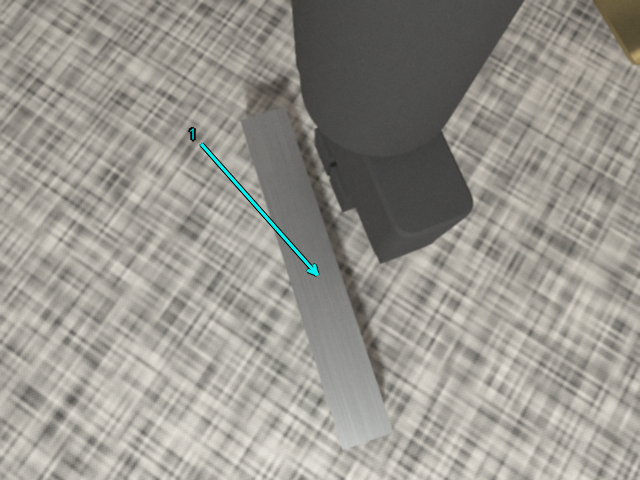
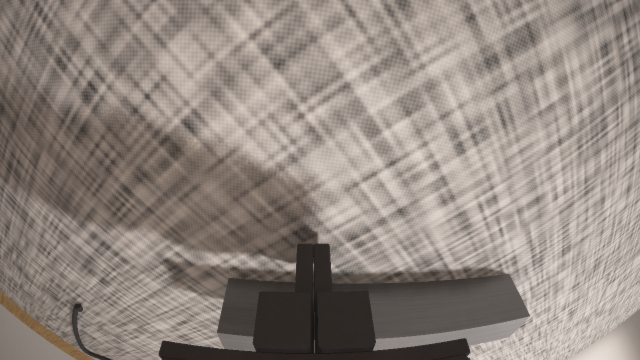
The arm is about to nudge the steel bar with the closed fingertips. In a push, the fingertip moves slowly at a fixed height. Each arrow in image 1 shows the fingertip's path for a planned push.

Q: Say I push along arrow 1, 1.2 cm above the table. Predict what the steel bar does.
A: It slides, and turns clockwise by about 15° (seen from above).
